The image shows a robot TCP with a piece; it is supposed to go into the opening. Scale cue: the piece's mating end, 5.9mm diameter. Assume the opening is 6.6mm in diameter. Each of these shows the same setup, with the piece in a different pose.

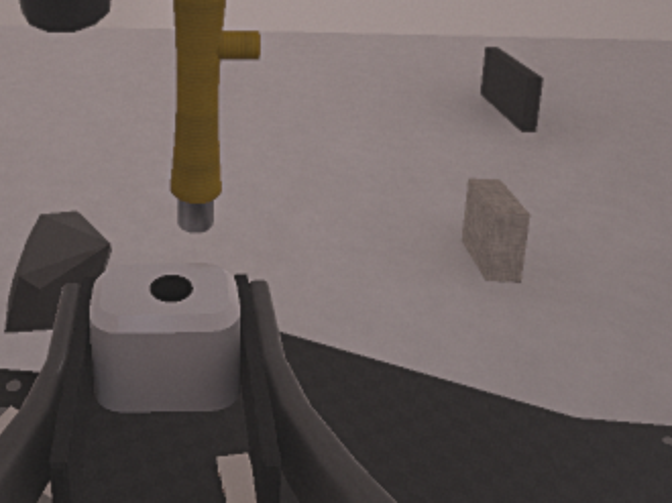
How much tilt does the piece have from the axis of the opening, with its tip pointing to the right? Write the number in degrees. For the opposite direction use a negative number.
-2

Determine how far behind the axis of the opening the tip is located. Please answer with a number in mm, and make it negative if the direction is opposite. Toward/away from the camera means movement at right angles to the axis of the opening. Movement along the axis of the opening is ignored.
0.7

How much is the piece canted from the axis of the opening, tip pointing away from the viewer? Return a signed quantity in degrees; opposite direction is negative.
6

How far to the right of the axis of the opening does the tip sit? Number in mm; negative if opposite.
4.1

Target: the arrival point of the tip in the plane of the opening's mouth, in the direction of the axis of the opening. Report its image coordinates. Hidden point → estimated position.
(196, 285)

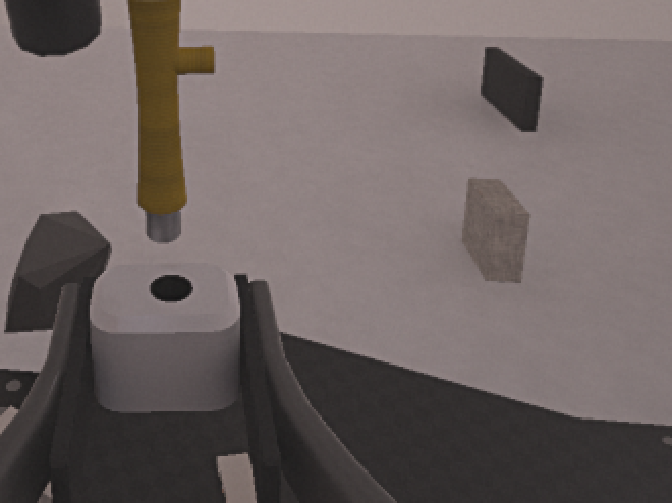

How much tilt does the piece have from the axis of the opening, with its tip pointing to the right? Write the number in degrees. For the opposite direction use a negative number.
0

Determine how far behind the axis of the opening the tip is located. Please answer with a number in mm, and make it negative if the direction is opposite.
3.7

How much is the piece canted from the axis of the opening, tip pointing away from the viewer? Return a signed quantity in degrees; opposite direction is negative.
4

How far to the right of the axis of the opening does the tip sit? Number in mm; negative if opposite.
-1.0

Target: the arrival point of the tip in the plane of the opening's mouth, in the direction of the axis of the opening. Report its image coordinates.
(164, 274)

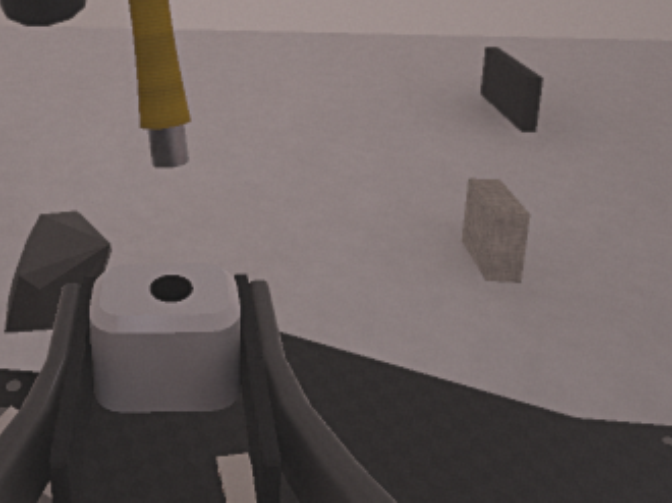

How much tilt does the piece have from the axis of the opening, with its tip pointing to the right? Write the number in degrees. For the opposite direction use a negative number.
6

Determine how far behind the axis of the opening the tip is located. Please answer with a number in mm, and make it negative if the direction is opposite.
1.1

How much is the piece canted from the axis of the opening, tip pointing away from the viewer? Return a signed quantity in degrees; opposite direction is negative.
-13

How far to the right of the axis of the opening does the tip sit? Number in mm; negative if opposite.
0.5

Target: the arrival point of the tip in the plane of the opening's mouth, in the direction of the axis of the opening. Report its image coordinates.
(174, 283)

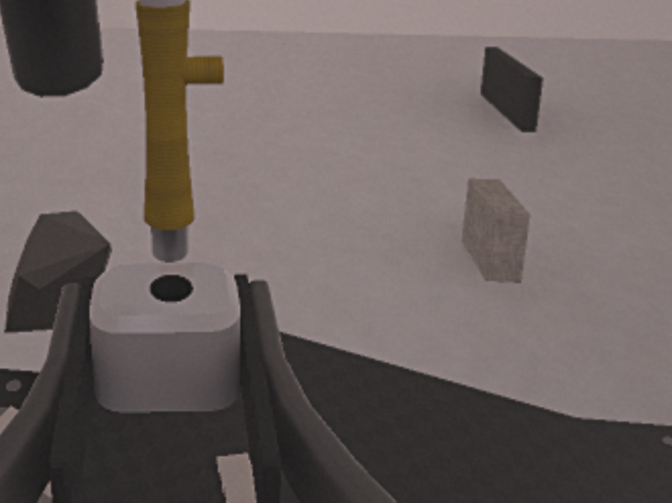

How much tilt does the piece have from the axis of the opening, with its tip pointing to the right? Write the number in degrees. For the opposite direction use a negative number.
0

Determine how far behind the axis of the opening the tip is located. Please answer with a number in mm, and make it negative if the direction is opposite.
0.0

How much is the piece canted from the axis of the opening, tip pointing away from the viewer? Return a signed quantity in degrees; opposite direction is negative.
0

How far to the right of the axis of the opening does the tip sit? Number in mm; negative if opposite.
0.0

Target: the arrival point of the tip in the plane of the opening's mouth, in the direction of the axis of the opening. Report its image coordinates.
(171, 288)

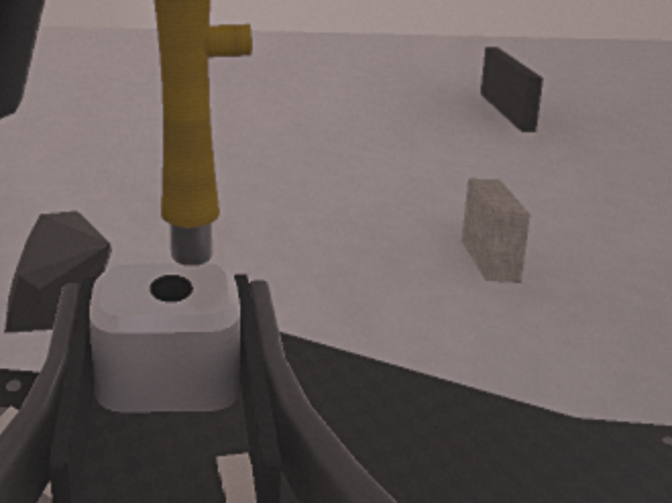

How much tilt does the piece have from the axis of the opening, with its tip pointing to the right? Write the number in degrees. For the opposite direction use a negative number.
1

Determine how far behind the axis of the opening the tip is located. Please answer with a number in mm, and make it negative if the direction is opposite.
-12.1

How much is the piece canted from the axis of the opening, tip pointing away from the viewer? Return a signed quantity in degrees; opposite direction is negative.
-3

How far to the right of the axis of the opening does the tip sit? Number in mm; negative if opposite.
3.2

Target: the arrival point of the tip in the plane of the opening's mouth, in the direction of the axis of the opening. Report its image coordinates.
(193, 341)

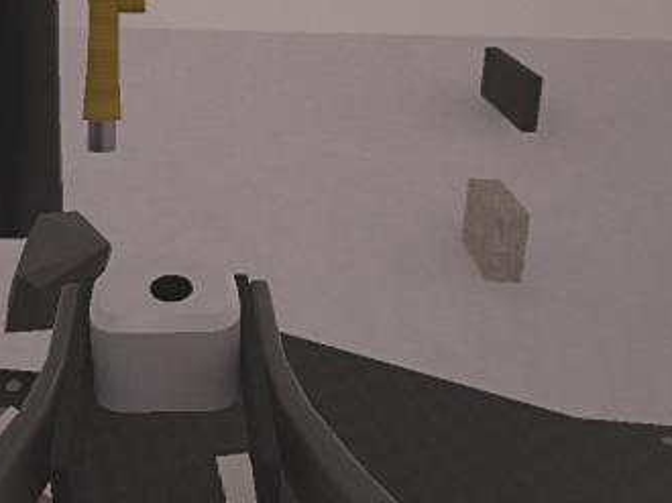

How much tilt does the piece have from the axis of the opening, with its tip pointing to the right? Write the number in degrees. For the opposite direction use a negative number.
-3

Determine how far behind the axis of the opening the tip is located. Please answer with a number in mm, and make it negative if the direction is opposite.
30.3

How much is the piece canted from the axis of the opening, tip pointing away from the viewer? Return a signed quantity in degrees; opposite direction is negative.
-18

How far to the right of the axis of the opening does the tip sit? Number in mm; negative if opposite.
-11.6

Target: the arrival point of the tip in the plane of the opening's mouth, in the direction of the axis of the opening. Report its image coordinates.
(103, 199)

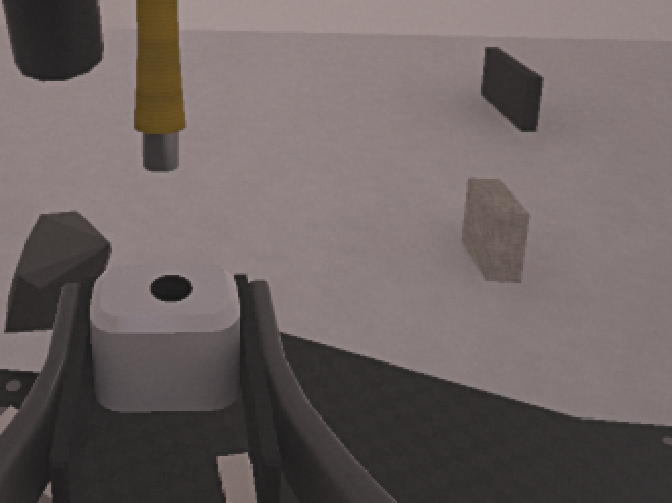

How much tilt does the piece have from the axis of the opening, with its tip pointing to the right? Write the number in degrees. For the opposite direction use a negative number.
-1

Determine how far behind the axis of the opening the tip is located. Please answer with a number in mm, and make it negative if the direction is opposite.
0.8

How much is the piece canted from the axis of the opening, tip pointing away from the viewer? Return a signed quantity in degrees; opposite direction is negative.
-6

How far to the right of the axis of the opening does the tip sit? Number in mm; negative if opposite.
-1.0

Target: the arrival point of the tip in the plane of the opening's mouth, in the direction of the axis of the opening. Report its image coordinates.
(164, 285)
